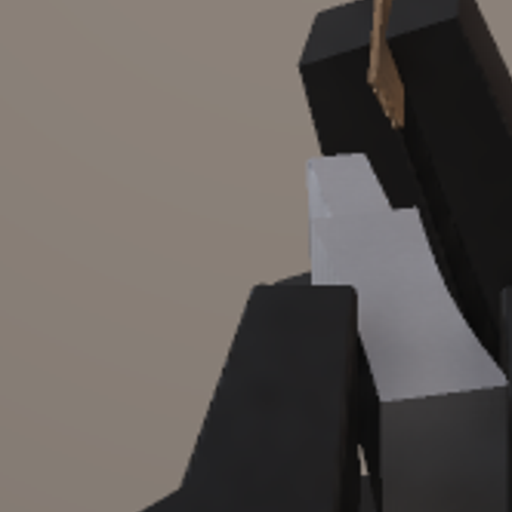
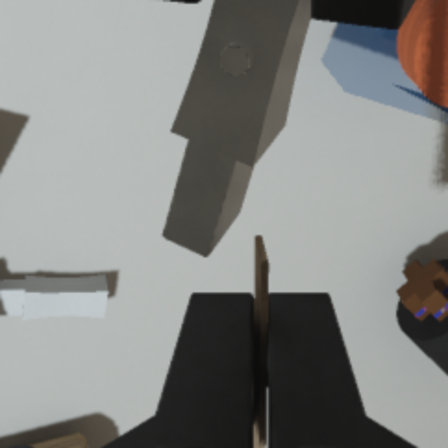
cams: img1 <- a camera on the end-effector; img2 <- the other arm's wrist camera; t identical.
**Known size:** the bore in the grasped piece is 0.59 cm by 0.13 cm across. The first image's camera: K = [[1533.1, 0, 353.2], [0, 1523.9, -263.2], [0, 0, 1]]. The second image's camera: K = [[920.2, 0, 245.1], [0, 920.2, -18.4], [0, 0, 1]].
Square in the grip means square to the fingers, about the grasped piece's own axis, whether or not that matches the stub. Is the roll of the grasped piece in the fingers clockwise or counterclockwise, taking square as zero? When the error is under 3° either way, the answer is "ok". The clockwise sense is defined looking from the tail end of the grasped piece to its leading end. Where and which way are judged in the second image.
ok
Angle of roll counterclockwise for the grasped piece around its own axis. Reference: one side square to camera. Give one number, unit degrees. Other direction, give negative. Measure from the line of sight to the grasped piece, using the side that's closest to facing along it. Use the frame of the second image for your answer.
-13
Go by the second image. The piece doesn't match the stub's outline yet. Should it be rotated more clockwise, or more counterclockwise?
It should be rotated more counterclockwise.
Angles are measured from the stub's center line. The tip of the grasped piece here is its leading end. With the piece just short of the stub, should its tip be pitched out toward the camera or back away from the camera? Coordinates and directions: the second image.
Out toward the camera
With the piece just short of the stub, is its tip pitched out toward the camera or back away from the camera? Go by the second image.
Back away from the camera
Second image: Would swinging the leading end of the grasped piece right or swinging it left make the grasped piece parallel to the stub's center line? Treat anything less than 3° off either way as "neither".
Right
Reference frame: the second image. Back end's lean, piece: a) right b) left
a
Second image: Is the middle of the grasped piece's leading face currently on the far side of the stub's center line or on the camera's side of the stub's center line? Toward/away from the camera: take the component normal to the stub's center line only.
Camera's side
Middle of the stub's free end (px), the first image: [385, 105]
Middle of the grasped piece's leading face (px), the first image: [336, 205]
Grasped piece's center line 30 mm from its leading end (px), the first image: [417, 394]
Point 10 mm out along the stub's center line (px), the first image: [383, 155]
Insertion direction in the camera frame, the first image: [0.04, -0.21, 0.98]
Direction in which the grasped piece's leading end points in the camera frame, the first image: [-0.20, -0.16, 0.97]
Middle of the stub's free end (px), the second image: [261, 247]
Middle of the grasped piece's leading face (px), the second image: [201, 225]
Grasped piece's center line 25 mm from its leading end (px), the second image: [262, 15]
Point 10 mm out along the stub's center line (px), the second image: [262, 169]
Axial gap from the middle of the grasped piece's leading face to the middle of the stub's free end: 6.1 mm
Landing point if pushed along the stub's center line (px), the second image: [202, 274]
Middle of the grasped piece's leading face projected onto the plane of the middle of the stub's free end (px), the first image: [340, 173]
